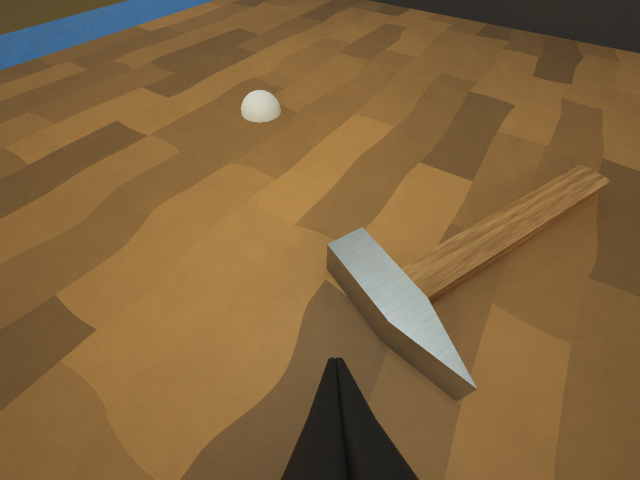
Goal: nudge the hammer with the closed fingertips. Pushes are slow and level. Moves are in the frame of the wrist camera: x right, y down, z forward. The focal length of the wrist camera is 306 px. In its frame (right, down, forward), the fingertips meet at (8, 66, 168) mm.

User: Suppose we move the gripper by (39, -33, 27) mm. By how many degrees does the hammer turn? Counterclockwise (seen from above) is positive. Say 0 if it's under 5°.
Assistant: 0
